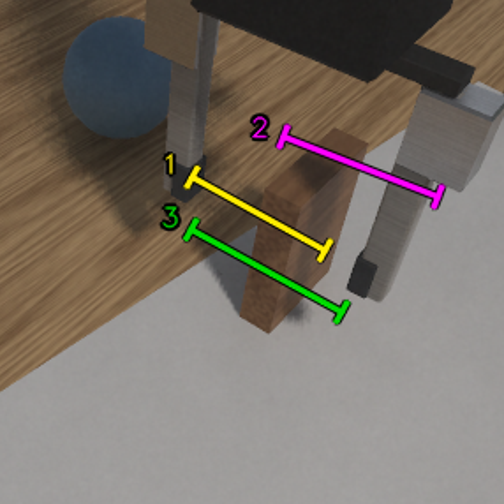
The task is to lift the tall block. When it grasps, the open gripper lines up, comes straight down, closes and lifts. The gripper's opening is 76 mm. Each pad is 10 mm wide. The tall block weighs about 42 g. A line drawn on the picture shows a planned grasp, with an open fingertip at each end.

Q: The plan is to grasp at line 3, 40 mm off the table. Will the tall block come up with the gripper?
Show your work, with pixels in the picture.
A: Open fingertips: [191, 229] and [341, 312]
Way in: clear.
The fingers overlap it by 38 mm from their tips.
Width at the pads: 16 mm
Once gripped, the pads press on it head-on.
Weight: about 42 g
Center of mass: [300, 234], 27 mm horizontally from the middle of where it's gripped
The pads can hold that.
Answer: Yes.
